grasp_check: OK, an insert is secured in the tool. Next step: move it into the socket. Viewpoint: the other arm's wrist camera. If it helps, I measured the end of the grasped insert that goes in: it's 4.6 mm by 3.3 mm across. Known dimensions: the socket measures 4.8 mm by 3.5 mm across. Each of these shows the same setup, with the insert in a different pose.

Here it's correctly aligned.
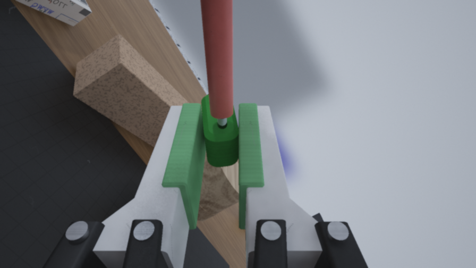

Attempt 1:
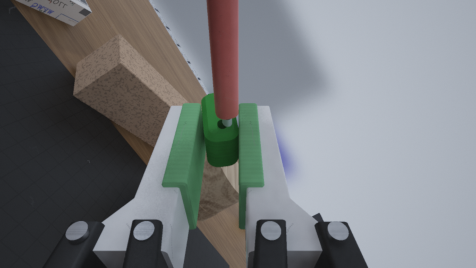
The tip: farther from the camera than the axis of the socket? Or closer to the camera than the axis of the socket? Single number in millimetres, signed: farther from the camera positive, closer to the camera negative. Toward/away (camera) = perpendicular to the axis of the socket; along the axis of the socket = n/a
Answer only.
0.4
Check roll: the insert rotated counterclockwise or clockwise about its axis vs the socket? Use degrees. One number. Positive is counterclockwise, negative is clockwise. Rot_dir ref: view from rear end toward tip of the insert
7.9
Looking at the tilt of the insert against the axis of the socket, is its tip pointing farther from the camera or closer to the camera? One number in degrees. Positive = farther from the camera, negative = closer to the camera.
-2.8
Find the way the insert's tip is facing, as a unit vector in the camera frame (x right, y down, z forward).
[0.00, 0.73, 0.68]

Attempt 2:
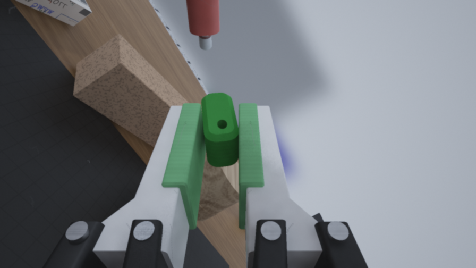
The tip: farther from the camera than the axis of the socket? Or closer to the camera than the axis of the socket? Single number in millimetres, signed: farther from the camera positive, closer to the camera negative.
-0.2
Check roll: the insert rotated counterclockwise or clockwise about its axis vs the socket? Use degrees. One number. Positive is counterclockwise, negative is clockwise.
0.4
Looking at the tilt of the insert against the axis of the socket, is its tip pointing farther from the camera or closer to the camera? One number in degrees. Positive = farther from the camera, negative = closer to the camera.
1.8
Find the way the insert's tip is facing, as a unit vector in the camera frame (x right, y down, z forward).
[-0.03, 0.68, 0.74]

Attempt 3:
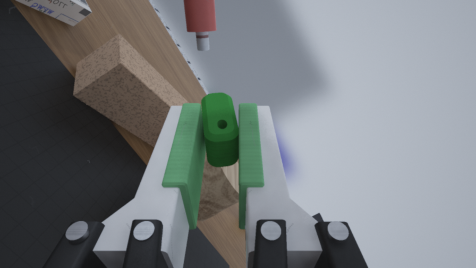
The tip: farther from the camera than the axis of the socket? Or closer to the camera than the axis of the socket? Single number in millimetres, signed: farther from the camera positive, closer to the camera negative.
-0.3
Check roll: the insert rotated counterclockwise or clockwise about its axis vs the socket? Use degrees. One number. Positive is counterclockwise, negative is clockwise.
0.0
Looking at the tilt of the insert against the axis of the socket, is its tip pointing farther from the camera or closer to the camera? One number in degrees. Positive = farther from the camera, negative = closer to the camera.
-19.7
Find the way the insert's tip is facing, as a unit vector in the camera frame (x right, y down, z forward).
[0.03, 0.90, 0.44]

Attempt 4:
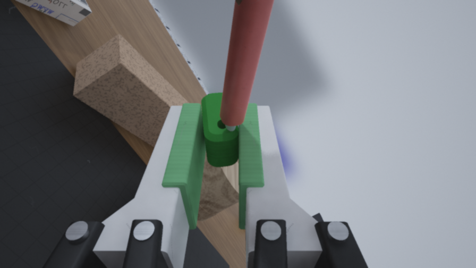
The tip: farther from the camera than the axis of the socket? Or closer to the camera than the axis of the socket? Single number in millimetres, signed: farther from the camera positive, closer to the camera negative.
-2.7
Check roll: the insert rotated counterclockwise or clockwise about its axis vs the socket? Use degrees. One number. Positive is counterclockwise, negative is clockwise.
12.6
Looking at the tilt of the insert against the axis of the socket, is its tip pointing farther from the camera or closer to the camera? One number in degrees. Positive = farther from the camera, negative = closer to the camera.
6.6
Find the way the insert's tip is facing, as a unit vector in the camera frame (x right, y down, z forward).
[-0.14, 0.61, 0.78]

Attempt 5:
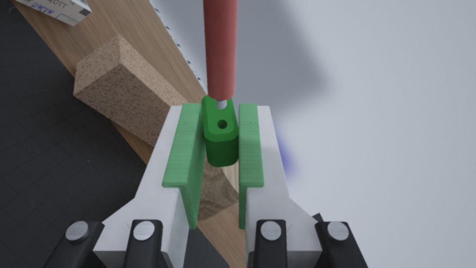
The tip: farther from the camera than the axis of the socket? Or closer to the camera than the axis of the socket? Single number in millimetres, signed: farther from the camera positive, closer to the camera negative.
-3.6
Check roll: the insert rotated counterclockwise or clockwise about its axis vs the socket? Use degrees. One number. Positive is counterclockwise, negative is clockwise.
-23.4
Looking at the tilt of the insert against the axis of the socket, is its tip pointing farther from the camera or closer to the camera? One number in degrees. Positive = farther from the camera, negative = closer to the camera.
-1.3
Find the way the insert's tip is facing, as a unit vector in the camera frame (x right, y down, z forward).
[-0.04, 0.72, 0.70]

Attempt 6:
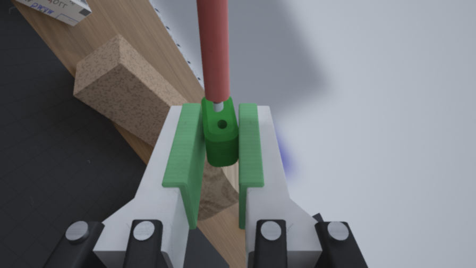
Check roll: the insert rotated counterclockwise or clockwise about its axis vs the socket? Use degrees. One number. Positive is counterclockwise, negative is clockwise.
-18.8
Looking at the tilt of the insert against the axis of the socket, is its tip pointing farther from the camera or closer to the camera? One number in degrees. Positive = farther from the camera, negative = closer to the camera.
-7.4
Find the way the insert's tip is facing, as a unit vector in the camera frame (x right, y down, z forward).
[0.00, 0.78, 0.62]
